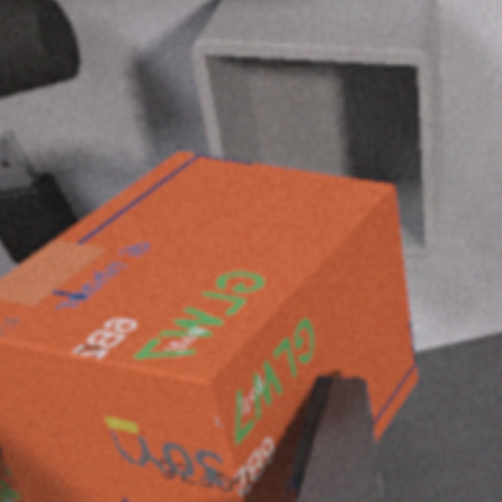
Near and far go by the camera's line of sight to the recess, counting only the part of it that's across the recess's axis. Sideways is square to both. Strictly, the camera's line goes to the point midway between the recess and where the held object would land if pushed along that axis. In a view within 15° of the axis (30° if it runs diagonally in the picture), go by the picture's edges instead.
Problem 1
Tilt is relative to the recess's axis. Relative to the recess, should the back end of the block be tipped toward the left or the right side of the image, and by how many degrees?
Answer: Toward the right side, 18 degrees

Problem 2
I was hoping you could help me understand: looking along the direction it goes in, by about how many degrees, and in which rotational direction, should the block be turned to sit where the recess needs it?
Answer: 3° clockwise

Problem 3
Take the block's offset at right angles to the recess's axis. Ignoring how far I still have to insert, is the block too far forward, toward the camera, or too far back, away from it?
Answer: It's too far back.

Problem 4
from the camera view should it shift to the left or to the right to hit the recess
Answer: to the left

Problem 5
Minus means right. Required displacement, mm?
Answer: 2.3 mm
